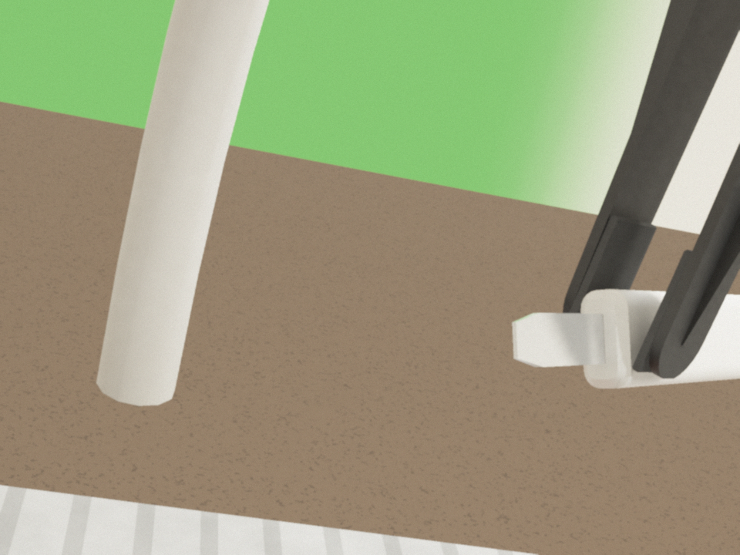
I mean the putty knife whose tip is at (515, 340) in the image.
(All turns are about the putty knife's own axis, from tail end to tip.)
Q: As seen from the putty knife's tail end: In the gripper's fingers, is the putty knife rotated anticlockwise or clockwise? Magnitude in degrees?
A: Clockwise, 28 degrees
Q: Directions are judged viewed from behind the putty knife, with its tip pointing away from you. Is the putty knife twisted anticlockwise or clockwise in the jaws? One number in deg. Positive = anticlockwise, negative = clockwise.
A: -28
